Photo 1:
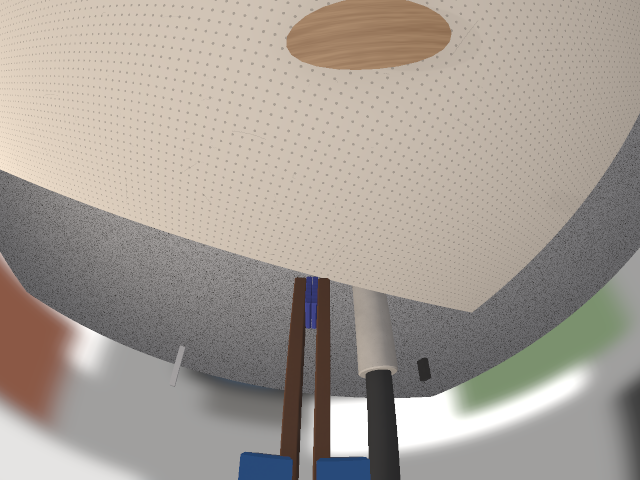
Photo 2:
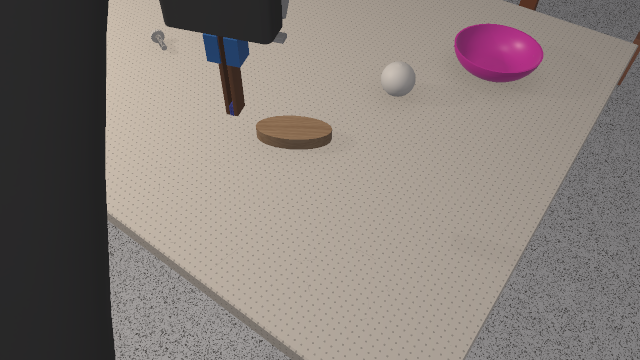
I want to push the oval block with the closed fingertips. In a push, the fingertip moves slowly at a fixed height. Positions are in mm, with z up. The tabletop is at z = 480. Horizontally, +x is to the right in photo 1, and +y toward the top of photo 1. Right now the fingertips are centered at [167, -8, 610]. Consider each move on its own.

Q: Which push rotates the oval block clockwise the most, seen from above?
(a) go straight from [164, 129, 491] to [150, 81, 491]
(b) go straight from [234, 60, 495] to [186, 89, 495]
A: (b)

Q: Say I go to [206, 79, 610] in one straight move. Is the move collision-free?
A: Yes.

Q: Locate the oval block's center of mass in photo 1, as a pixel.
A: [369, 33]

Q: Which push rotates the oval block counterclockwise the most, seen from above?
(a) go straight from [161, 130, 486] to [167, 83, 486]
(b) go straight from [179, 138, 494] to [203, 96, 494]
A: (a)

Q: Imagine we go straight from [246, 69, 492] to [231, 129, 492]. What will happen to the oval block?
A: It slides, and turns counterclockwise by about 45° (seen from above).

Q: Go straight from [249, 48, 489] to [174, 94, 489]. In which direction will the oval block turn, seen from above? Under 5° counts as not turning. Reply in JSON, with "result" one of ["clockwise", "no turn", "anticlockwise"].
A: {"result": "clockwise"}

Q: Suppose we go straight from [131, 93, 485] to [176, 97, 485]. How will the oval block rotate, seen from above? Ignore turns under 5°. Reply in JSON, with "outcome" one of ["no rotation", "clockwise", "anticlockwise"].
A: {"outcome": "no rotation"}

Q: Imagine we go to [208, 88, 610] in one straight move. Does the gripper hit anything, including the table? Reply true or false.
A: false
